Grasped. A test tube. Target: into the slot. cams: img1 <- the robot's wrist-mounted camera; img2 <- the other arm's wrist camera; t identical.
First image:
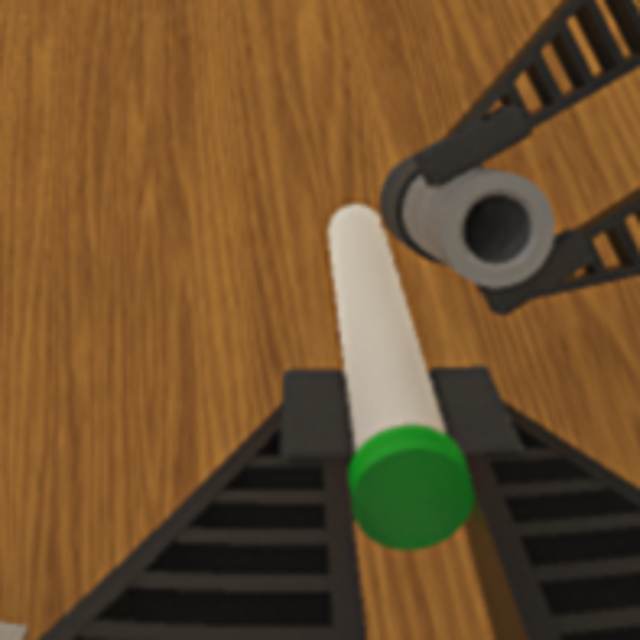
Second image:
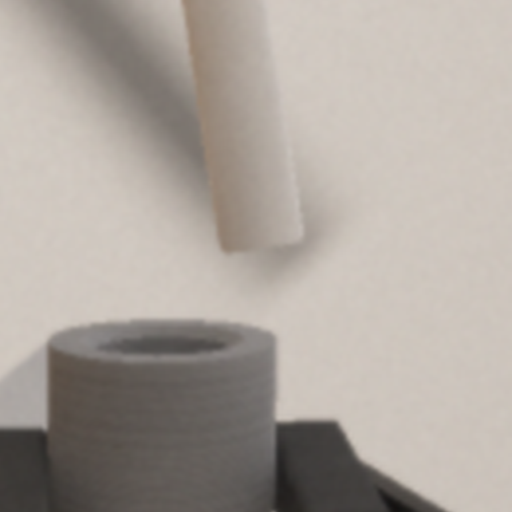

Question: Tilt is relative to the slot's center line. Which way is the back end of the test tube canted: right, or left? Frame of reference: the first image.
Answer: It's canted left.
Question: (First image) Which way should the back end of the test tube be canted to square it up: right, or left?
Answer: It should be canted right.
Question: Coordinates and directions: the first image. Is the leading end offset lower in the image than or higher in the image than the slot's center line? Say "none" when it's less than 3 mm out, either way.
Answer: none
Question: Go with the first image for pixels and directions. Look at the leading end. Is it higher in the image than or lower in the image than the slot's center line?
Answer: Higher
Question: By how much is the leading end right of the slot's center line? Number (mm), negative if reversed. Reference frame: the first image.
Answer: -26.2
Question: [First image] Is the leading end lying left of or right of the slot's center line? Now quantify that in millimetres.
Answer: Left, 26.2 mm
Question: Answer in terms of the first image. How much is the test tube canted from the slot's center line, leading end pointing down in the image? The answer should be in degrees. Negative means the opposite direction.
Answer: -10
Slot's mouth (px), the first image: (498, 229)
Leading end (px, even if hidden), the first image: (355, 229)
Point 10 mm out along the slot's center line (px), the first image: (512, 235)
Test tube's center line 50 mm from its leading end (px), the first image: (377, 335)
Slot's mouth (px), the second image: (162, 339)
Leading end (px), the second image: (262, 247)
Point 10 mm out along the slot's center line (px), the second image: (162, 230)
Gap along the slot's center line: 5.2 mm
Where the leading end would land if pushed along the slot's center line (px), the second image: (262, 295)
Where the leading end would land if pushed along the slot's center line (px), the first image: (352, 226)
